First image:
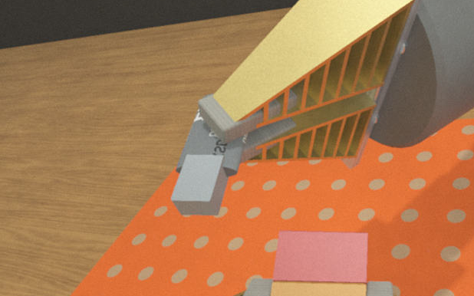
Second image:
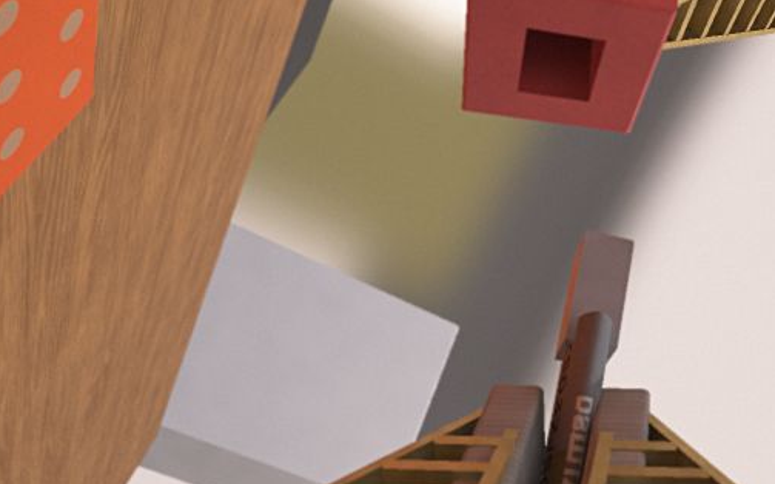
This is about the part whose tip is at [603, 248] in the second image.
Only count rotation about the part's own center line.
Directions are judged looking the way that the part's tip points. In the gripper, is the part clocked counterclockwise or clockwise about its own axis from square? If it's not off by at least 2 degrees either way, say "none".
Clockwise
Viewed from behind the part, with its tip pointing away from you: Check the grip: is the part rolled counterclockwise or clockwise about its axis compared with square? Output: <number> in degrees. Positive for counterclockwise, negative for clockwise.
-14
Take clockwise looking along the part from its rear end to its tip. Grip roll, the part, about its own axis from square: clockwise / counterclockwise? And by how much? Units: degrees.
Clockwise, 14 degrees
